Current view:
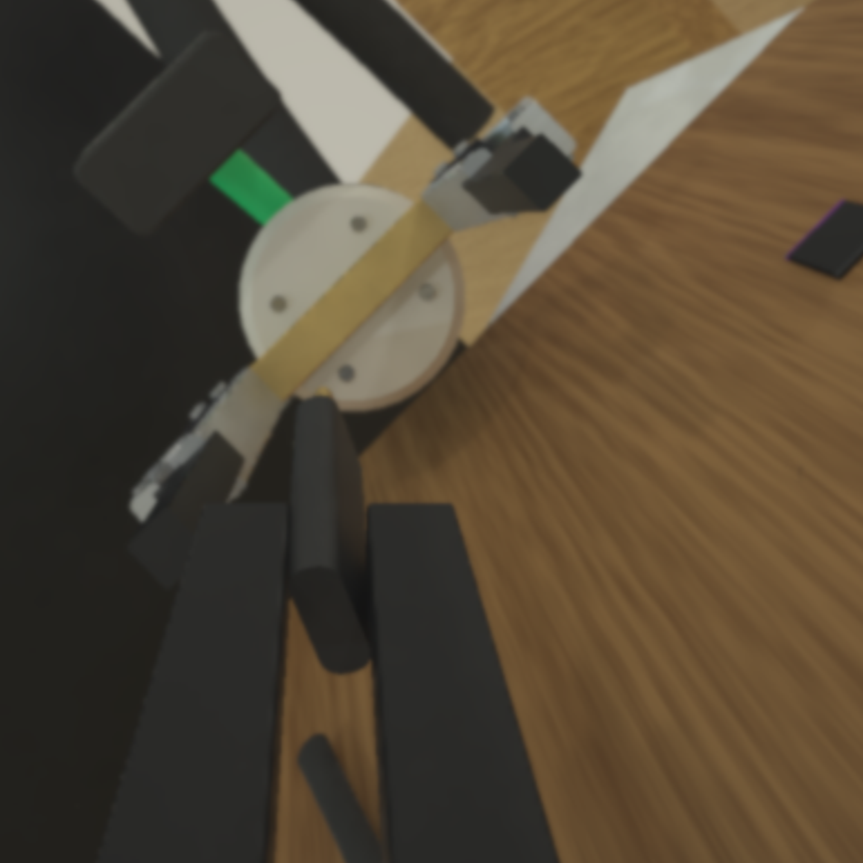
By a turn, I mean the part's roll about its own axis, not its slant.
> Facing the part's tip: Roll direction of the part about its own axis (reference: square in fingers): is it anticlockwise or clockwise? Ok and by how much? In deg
clockwise, 19 deg
